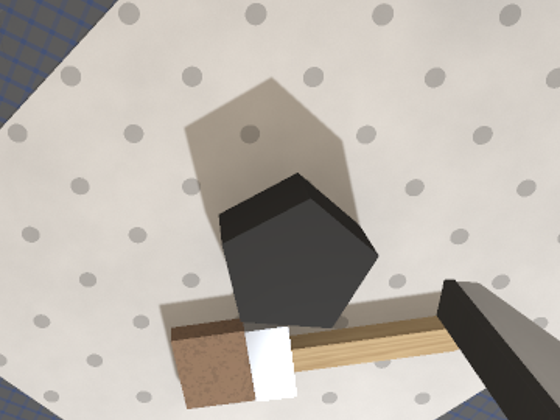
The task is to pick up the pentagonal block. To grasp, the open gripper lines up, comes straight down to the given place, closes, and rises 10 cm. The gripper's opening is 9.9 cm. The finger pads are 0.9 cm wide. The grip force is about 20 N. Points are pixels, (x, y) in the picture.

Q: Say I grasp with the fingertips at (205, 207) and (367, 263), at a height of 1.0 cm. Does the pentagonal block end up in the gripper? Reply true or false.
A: true
